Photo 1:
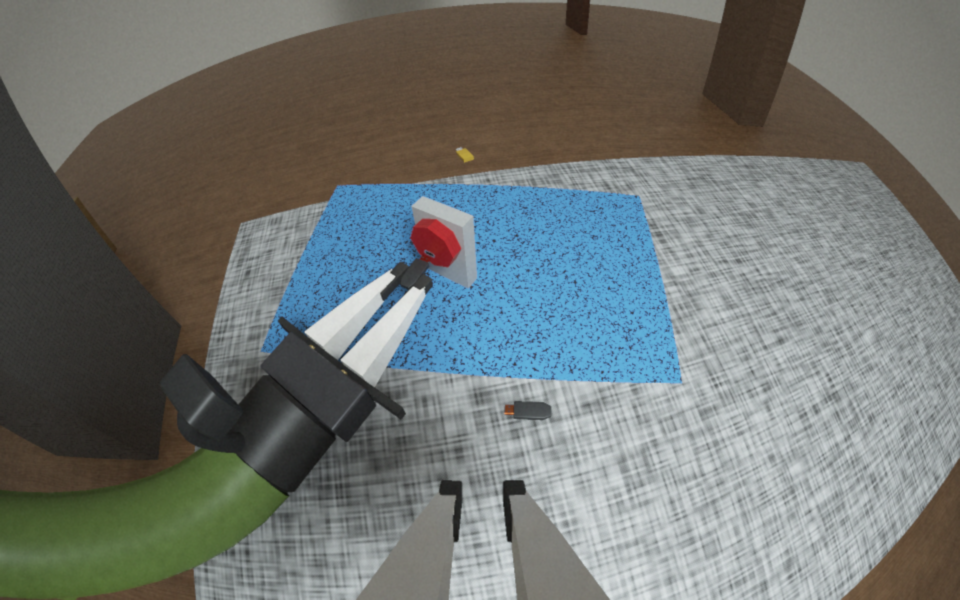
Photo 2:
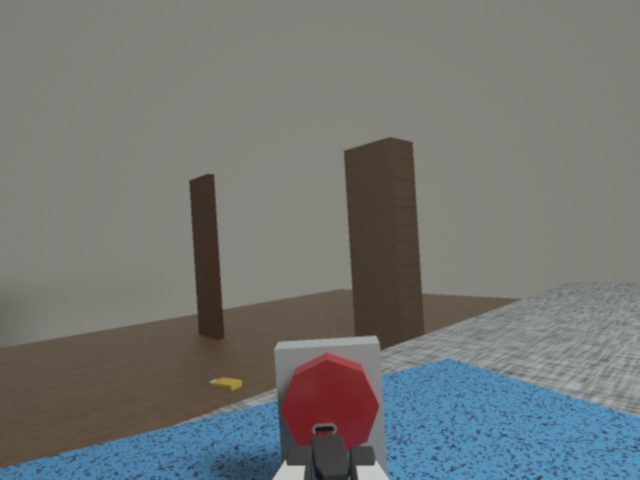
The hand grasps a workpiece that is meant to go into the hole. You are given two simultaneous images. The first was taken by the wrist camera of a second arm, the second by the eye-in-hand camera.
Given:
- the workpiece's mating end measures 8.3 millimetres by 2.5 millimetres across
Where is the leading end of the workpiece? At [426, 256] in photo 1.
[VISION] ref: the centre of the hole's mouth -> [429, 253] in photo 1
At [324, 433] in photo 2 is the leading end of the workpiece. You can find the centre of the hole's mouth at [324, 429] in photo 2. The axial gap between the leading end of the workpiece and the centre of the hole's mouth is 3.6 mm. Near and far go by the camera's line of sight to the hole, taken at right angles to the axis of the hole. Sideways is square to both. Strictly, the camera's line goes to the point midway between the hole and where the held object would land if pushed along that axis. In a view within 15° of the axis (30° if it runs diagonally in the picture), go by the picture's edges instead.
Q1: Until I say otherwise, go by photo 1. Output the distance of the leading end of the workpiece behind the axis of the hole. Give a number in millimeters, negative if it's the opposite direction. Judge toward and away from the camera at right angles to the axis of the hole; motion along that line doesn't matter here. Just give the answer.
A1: 0.3
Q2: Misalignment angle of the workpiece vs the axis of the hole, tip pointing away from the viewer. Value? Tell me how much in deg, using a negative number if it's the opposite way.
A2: 3.9
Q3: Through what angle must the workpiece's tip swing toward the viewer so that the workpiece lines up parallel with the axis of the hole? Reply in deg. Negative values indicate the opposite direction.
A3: 3.9
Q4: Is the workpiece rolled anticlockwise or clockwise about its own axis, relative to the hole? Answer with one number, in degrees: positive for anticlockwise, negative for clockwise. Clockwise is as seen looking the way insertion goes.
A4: -3.3
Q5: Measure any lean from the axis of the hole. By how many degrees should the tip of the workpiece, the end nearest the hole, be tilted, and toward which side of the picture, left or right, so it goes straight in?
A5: 6.1° to the right
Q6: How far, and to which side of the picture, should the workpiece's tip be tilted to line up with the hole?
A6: 6.1° to the right
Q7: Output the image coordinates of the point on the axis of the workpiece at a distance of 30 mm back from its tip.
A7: [408, 282]
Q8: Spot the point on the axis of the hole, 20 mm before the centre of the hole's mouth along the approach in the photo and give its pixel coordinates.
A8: [414, 269]
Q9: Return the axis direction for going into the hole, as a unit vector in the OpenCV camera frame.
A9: [0.54, -0.69, 0.48]
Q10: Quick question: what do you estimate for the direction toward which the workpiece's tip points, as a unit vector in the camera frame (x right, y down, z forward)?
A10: [0.43, -0.74, 0.51]
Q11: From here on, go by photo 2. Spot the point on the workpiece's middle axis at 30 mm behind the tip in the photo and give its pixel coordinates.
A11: [333, 471]
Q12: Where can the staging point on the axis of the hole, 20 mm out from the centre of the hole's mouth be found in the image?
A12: [323, 452]
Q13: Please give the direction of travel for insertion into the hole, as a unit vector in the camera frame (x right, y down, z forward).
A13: [0.00, 0.00, 1.00]
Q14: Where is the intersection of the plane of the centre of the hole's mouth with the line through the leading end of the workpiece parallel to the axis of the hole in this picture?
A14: [324, 429]
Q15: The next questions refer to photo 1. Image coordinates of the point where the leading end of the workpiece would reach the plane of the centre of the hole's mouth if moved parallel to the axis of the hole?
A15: [429, 253]
